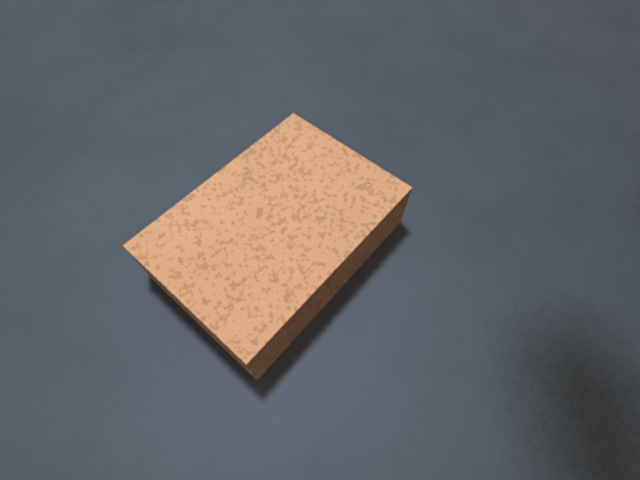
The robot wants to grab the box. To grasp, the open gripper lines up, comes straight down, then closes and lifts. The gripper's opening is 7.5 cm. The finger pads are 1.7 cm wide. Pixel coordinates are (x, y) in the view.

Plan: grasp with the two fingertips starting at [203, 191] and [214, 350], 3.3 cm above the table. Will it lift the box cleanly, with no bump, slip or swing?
No.
